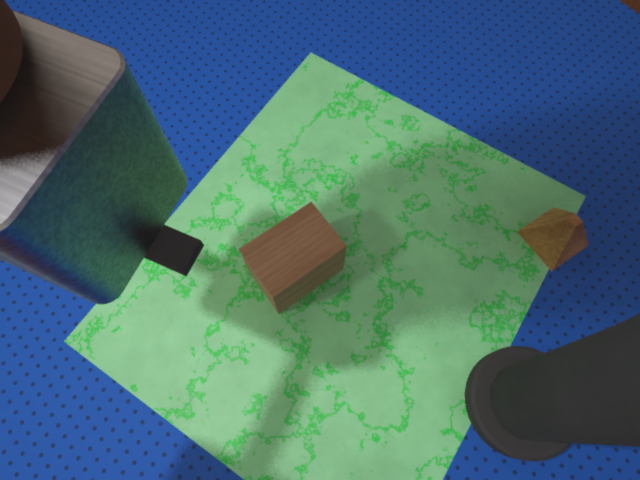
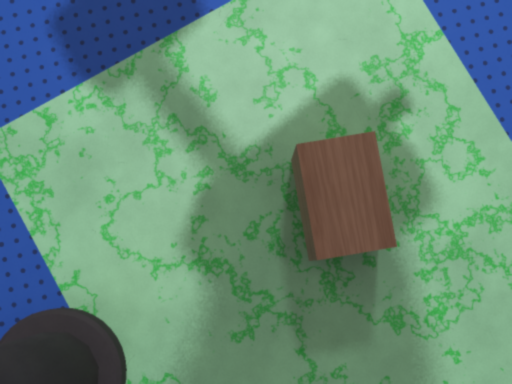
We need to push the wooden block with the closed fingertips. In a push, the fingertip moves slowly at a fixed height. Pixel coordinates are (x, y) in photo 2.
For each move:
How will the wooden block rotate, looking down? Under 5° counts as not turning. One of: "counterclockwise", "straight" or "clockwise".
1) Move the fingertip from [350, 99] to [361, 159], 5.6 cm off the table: clockwise
